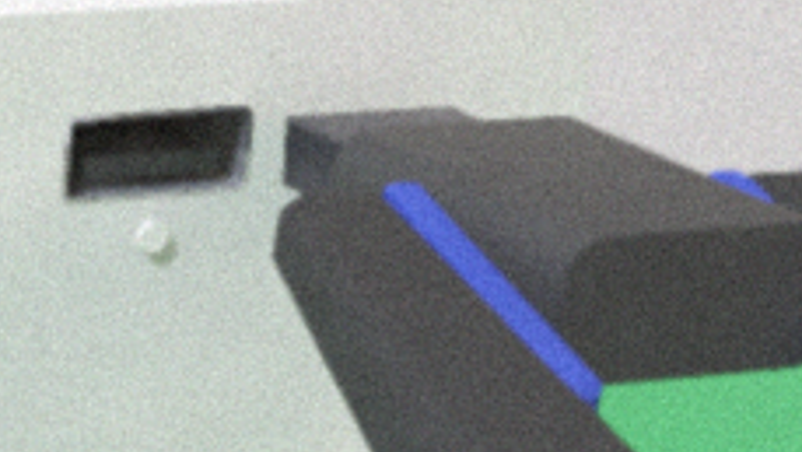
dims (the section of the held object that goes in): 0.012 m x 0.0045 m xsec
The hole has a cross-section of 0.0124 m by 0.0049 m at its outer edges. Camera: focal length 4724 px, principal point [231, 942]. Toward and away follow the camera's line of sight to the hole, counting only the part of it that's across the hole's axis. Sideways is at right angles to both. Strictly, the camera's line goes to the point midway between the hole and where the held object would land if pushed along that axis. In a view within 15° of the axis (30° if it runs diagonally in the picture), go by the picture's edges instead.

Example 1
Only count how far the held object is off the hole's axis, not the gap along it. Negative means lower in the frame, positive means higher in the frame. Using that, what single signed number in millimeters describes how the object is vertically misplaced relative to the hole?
+7.2 mm
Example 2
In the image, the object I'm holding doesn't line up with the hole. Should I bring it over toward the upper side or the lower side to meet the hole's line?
lower
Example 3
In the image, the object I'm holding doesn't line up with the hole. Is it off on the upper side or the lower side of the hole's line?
upper
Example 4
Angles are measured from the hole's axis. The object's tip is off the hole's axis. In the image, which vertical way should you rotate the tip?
Up
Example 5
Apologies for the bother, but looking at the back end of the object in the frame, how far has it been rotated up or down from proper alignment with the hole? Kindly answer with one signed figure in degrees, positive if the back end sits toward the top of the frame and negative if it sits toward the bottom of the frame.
+2.7°
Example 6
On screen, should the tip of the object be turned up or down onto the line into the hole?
up
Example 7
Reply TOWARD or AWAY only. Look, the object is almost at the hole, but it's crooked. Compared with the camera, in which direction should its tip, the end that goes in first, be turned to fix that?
TOWARD
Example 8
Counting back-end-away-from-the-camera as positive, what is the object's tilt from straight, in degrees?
-3.3 degrees
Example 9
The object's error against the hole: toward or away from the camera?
Away
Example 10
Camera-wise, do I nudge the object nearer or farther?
nearer
